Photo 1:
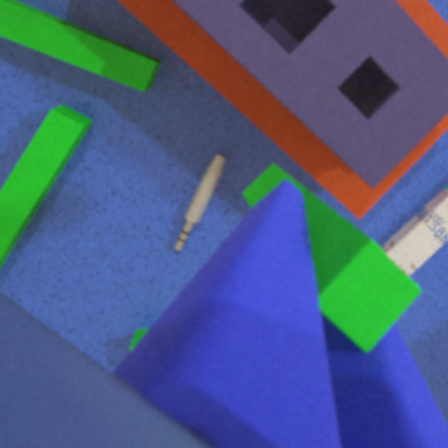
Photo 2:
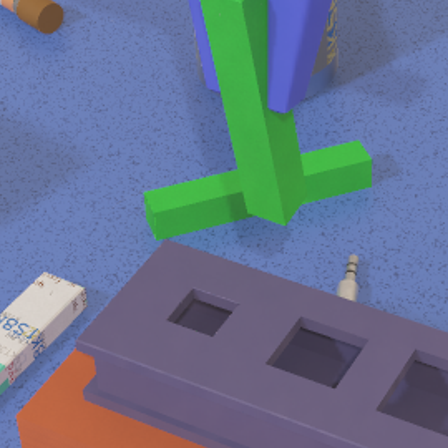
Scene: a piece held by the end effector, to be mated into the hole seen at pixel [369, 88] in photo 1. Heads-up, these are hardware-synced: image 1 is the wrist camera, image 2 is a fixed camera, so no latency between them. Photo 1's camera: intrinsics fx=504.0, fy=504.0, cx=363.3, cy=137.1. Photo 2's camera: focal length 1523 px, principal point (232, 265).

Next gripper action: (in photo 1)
Tilt the piece's rear end 9 degrees left and 6 degrees down in the image, pivoting on its leading end. Roll it 3 degrees counterclockwise, as seen from its rear end. Move the piece 28.6 mm right and 27.5 mm up in the image. Then slide it straight in.
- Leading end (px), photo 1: (272, 191)
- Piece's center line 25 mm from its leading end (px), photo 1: (291, 212)
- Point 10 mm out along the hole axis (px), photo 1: (376, 92)
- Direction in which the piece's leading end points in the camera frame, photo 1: [-0.35, -0.09, 0.93]
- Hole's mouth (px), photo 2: (202, 311)
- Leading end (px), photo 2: (277, 204)
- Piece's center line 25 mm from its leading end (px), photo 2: (264, 137)
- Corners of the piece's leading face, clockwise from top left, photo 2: (270, 183), (307, 196), (285, 226), (247, 213)
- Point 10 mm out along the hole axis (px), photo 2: (200, 281)
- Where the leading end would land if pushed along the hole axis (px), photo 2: (278, 220)
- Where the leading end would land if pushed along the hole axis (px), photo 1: (271, 186)
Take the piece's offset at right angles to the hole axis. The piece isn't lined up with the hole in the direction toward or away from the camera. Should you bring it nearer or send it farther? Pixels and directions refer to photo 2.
Nearer
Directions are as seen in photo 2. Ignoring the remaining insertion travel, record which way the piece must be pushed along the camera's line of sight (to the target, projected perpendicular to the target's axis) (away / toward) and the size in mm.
Toward, 34.0 mm
